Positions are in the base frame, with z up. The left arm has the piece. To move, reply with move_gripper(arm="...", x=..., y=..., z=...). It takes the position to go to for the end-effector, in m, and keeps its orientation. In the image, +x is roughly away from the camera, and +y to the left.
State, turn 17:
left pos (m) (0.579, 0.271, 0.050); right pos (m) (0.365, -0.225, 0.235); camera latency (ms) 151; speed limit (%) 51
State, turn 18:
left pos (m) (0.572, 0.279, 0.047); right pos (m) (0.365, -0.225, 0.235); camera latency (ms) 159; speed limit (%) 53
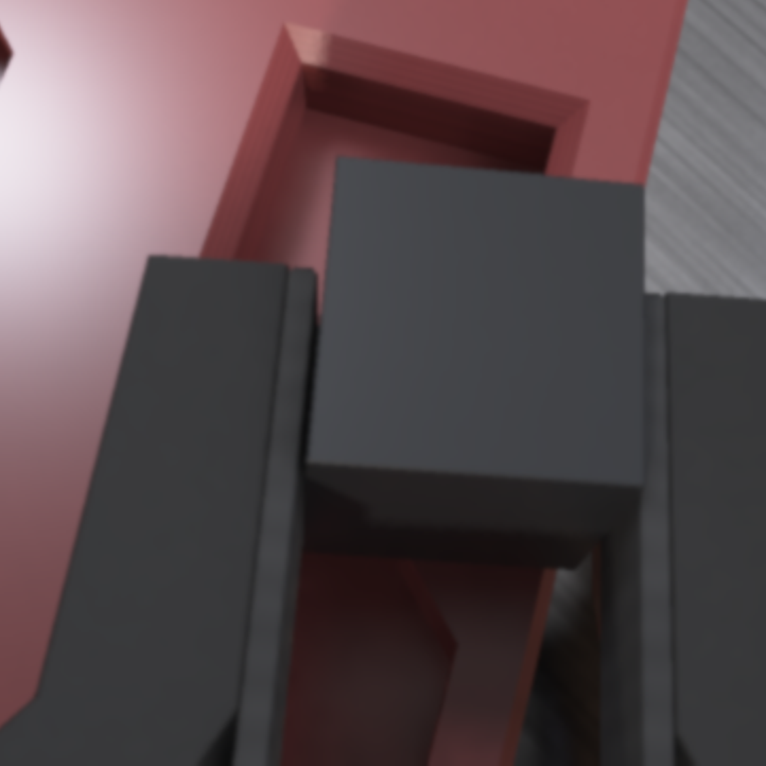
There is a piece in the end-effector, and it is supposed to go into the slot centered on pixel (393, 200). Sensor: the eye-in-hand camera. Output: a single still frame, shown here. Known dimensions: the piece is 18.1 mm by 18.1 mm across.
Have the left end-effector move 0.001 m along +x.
move_gripper(arm="left", x=0.573, y=0.279, z=0.047)
